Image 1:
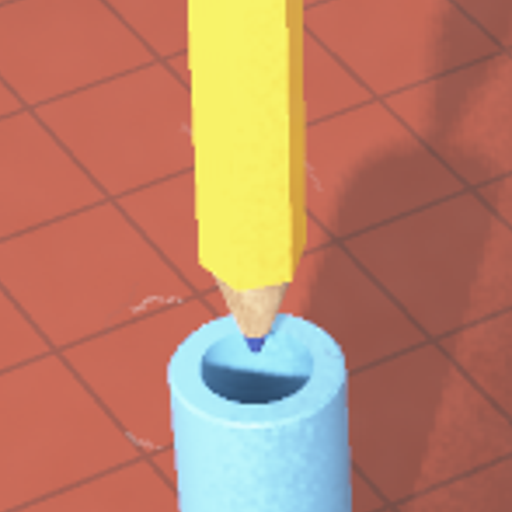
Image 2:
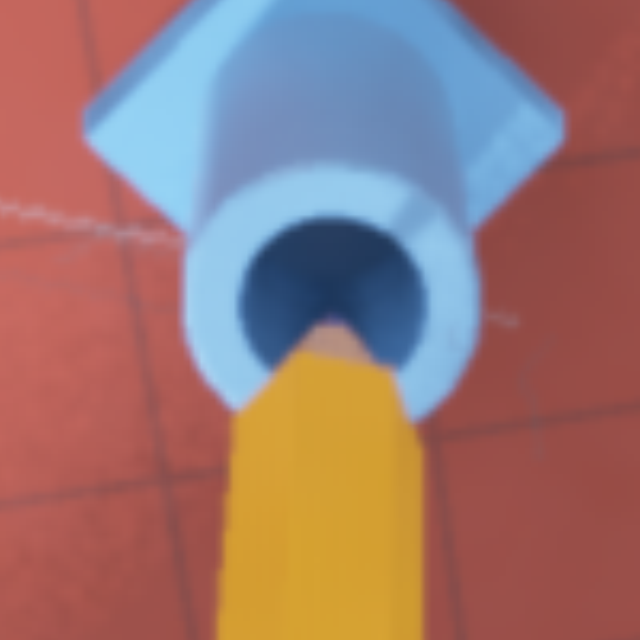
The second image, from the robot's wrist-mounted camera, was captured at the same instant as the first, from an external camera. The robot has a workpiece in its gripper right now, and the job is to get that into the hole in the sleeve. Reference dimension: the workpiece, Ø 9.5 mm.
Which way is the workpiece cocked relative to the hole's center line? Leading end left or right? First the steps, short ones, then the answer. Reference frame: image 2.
Leading end at (332, 323)
20 mm back along its center line: (326, 501)
If it were straight, that would be at (337, 455)
The difference has a component of 12.6 px left
At about 20.83 px/mm, that's 12.6 / 20.83 = 0.6 mm
Its tail end leans asin(0.6 / 20) = 2° that way, so its leading end points right
Answer: Right
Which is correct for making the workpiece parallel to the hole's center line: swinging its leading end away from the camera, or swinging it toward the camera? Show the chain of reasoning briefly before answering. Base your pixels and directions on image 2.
If it were straight, the workpiece would be seen about 18° from end-on
It's seen about 25° from end-on
Its tail end leans 25 - 18 = 7° away from the camera, so its leading end points toward the camera
Answer: Away
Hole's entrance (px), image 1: (256, 366)
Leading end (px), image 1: (255, 349)
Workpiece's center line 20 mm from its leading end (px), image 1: (251, 194)
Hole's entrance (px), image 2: (333, 306)
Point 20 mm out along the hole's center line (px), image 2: (338, 435)
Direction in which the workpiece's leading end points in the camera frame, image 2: [-0.08, -0.53, 0.84]
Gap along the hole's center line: 2.2 mm
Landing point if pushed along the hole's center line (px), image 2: (332, 310)
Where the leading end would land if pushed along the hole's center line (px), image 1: (257, 368)
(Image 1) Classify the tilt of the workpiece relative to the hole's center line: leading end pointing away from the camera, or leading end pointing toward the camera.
Away
